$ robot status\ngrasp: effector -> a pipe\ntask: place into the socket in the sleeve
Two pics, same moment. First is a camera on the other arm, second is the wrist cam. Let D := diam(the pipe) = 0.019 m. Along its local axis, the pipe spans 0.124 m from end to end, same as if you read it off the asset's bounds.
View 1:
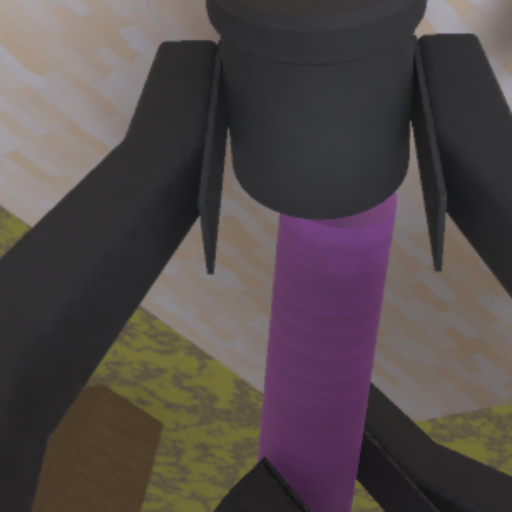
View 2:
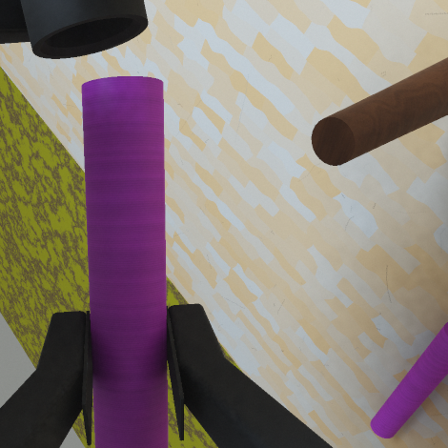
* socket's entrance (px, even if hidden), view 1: (320, 155)
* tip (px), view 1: (339, 192)
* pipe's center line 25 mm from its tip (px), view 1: (325, 311)
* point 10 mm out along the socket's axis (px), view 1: (321, 202)
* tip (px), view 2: (122, 85)
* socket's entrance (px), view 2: (90, 38)
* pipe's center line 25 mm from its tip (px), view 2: (125, 193)
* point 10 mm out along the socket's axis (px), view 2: (100, 83)
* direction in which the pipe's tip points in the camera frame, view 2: [-0.03, -0.99, -0.16]
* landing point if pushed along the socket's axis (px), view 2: (111, 33)
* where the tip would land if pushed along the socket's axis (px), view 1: (338, 137)

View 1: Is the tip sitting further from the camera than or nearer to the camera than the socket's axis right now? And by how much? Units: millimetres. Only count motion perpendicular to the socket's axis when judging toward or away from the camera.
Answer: 4.0 mm further

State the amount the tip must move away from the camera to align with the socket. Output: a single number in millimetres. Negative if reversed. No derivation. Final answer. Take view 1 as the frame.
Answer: -4.0

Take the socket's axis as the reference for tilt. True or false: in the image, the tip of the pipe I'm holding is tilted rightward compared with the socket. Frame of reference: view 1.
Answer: True

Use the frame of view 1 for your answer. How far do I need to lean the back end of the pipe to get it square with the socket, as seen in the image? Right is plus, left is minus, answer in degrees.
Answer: 6°

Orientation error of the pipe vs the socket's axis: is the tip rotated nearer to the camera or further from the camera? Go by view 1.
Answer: further

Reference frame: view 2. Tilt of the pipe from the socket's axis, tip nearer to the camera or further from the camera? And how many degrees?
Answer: 1 deg further

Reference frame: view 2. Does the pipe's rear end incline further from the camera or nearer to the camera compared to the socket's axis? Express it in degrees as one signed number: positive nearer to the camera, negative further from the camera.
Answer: 1
